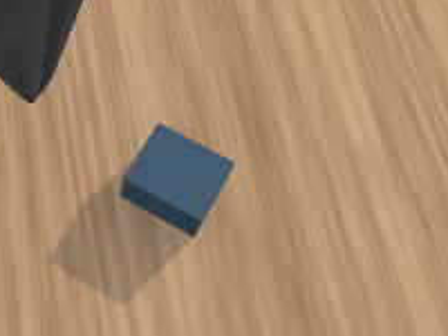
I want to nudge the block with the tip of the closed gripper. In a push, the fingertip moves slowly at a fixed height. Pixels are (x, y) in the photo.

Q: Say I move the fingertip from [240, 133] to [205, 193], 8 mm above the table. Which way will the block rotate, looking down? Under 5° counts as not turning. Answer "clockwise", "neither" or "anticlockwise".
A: clockwise
